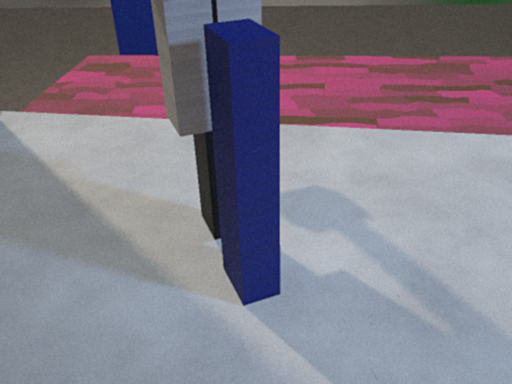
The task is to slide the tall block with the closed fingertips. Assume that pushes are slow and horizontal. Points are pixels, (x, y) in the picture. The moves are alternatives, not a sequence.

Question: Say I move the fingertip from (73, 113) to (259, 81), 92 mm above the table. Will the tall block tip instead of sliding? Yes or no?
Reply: Yes

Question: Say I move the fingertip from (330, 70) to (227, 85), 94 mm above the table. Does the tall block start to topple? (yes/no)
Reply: yes
